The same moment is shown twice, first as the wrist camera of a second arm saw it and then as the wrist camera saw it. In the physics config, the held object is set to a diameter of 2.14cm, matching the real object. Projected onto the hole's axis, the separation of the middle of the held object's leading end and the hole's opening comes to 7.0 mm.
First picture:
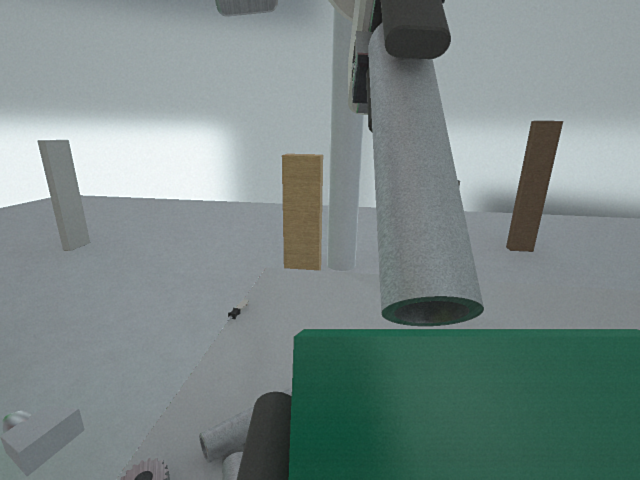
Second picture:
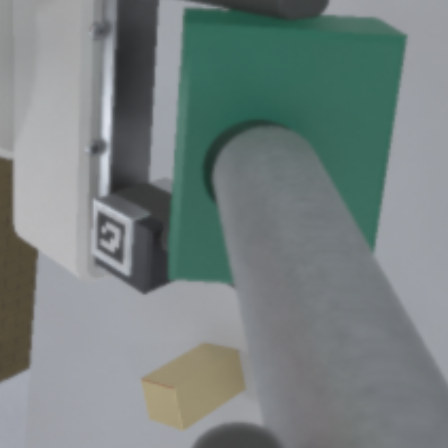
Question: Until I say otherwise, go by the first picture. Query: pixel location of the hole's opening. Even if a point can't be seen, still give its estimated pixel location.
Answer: (446, 345)
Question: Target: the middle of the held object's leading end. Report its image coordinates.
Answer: (430, 313)
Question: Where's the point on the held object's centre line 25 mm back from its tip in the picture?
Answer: (418, 217)
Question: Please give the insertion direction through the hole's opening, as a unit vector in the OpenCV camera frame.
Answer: [0.00, 0.89, -0.46]
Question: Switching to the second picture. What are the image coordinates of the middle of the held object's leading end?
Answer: (266, 176)
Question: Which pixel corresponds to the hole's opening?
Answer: (256, 171)
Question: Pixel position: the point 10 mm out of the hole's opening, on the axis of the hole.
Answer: (261, 190)
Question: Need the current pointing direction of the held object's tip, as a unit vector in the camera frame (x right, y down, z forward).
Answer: [-0.01, -0.32, 0.95]
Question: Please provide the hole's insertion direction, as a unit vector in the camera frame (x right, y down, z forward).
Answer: [0.03, -0.28, 0.96]
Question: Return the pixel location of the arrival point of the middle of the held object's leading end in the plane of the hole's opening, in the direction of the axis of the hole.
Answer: (262, 163)
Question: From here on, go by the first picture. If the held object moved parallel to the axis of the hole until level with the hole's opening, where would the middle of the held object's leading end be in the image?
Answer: (435, 346)
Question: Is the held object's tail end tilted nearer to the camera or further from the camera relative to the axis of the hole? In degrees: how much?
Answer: 3 degrees further
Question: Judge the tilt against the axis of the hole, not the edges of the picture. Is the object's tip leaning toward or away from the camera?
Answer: It's leaning toward the camera.
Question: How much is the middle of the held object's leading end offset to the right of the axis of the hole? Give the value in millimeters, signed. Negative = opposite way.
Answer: -2.1
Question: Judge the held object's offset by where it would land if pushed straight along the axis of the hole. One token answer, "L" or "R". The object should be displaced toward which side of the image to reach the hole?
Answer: R
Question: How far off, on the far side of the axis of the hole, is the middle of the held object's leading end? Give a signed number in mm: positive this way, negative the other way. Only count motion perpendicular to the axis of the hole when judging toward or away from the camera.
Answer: 0.4
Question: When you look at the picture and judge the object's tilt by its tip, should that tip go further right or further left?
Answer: The tip should go further right.
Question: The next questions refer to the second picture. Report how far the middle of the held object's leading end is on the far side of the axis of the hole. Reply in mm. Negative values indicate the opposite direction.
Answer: -1.3
